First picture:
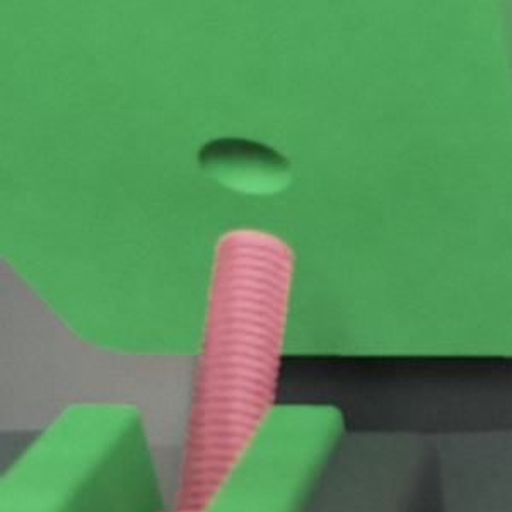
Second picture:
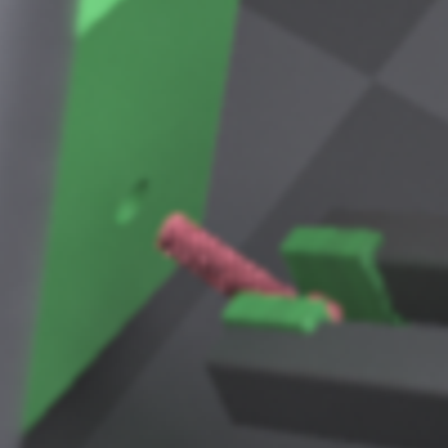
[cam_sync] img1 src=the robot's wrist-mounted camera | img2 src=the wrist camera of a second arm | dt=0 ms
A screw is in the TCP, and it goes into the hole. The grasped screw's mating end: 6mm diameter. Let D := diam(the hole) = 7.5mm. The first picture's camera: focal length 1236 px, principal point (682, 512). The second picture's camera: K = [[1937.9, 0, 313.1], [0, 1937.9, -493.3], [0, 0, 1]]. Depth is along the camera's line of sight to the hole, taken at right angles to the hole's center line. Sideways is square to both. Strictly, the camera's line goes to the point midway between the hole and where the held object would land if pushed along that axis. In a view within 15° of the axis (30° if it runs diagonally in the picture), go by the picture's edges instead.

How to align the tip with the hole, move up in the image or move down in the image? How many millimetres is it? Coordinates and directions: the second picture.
up, 0.6 mm
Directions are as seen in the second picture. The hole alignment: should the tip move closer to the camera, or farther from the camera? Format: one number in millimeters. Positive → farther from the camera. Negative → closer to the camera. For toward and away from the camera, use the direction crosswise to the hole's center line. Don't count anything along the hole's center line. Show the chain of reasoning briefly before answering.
The second picture: tip at (168, 231), hole at (132, 201)
The first picture: tip at (255, 250), hole at (246, 166)
Let g be the gap along the axis, d the offset away from the second picture's camera, and s the offset downward in the second picture
s ≈ 0.6 mm
In the second picture it looks 6.9 mm out along the axis: 0.94 g + 0.33 d = 6.9
In the first picture it looks 1.7 mm across the axis (right is positive): 0.84 d - 0.55 s = 1.7
Solving: g = 6.5 mm, d = 2.4 mm
Answer: -2.4
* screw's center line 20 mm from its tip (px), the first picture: (221, 477)
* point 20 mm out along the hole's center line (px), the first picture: (211, 386)
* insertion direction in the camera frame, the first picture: [0.01, -0.93, 0.35]
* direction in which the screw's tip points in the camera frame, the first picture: [0.01, -0.93, 0.35]
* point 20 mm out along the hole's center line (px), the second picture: (238, 274)
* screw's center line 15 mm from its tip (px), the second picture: (247, 286)
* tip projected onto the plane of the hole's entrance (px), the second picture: (134, 208)
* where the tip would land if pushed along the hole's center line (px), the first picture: (265, 183)
